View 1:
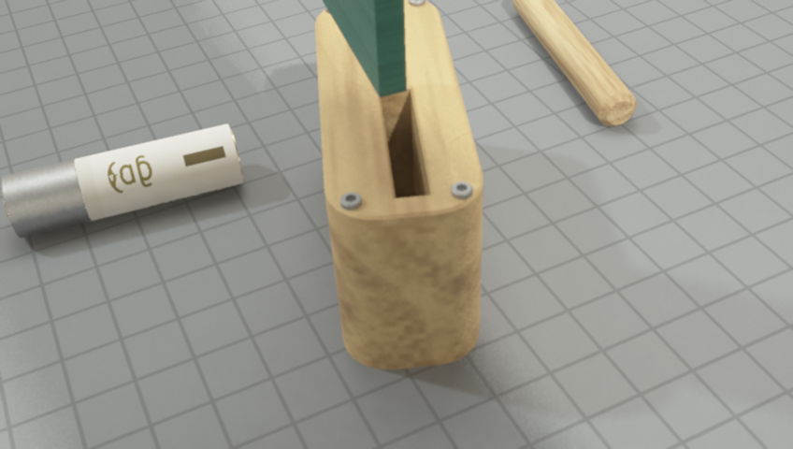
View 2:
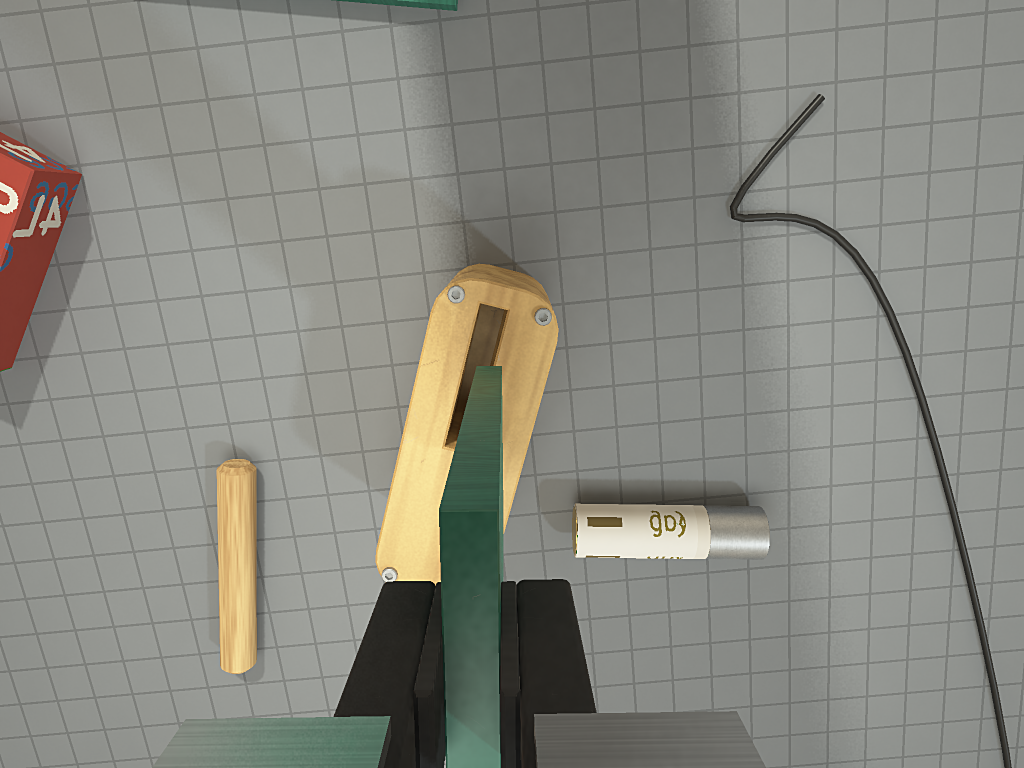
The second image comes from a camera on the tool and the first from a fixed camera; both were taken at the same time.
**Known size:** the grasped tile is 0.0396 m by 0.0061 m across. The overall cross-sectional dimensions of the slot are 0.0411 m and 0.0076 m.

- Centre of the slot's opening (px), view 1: (403, 137)
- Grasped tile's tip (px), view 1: (362, 44)
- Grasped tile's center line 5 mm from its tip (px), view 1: (360, 24)
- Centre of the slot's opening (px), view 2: (475, 380)
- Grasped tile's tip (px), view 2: (490, 445)
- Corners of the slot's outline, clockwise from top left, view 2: (479, 303), (507, 310), (470, 453), (444, 447)
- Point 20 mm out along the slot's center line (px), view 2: (470, 400)
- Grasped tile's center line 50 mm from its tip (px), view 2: (484, 520)
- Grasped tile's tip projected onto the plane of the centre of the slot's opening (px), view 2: (492, 421)
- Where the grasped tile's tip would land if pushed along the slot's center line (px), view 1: (367, 115)
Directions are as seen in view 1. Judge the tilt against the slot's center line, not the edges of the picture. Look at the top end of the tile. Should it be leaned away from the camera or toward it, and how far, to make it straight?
Away from the camera, 4 degrees
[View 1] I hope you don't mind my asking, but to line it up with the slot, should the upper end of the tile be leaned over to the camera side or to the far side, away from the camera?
Far side
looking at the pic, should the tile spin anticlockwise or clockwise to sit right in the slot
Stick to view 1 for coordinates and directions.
clockwise
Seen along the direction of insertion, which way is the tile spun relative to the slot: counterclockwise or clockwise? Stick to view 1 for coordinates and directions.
It's spun counterclockwise.
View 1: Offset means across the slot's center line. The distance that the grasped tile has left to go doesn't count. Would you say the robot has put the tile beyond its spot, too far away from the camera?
Yes
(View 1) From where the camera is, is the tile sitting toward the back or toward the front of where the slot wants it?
back
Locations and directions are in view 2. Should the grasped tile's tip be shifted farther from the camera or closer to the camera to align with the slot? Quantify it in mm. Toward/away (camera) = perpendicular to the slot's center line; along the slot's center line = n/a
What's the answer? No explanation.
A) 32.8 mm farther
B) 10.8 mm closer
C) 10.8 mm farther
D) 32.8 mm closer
B
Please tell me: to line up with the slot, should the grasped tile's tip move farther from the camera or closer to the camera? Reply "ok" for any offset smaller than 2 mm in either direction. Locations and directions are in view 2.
Closer
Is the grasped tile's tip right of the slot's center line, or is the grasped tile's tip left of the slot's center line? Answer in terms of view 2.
Right
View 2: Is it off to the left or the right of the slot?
right
